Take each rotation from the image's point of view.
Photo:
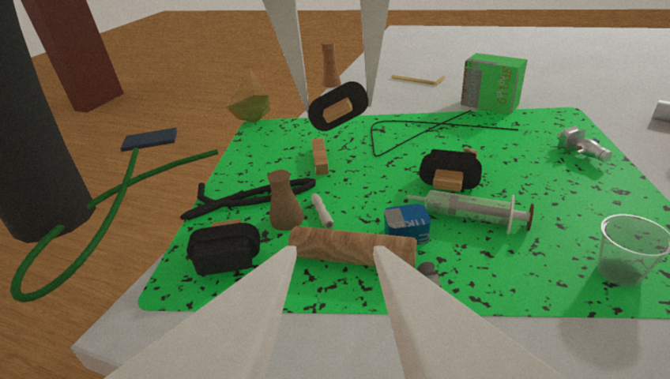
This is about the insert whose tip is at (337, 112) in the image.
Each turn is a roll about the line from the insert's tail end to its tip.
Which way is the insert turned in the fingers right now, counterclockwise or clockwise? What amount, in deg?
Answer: 22° counterclockwise
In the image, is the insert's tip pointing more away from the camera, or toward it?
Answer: Toward
